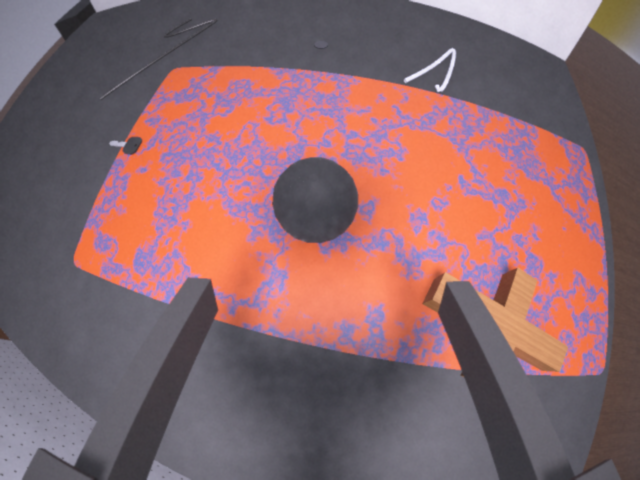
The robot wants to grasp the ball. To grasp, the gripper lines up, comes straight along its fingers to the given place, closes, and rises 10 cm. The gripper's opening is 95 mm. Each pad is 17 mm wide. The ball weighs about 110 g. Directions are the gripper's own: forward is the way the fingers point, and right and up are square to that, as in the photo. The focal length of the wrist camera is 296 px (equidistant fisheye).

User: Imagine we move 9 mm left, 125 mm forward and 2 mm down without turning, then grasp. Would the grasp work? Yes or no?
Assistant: Yes

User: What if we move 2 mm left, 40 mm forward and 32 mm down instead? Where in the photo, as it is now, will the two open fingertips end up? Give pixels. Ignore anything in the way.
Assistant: (244, 297) and (406, 299)

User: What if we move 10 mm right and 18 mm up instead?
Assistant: (230, 256) and (470, 258)

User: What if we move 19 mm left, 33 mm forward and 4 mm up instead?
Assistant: (202, 247) and (386, 250)

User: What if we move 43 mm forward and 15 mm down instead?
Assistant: (245, 270) and (412, 272)
